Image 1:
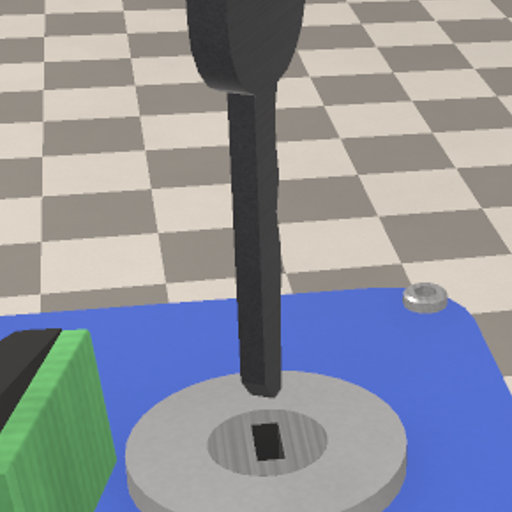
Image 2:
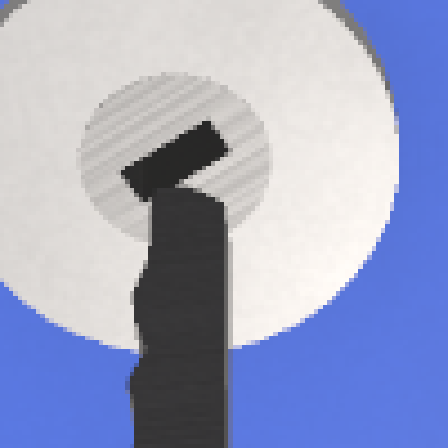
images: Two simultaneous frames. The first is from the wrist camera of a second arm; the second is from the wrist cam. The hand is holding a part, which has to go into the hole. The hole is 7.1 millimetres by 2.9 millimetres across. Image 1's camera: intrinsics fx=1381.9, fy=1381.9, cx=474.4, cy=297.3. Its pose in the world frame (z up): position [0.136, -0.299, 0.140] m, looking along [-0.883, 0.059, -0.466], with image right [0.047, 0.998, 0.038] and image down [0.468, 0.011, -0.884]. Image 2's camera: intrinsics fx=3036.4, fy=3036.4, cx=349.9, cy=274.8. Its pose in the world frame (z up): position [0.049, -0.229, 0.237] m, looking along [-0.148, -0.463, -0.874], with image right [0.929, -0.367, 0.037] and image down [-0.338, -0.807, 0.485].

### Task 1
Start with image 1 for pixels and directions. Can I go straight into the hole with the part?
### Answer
Not yet. Turn the part 26.9° anticlockwise, as seen from its tail end. Then slide it straight in.
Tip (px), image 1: (266, 391)
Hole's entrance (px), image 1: (267, 441)
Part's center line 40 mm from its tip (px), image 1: (251, 20)
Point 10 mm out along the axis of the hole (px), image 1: (264, 361)
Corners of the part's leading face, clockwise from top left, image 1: (257, 384), (281, 388), (274, 398), (250, 394)
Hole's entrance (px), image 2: (175, 161)
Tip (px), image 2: (174, 205)
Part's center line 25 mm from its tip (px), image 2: (168, 407)
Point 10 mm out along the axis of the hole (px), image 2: (173, 232)
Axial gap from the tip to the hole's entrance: 6.3 mm
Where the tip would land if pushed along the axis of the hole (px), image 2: (175, 160)
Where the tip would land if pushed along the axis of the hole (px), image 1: (268, 442)
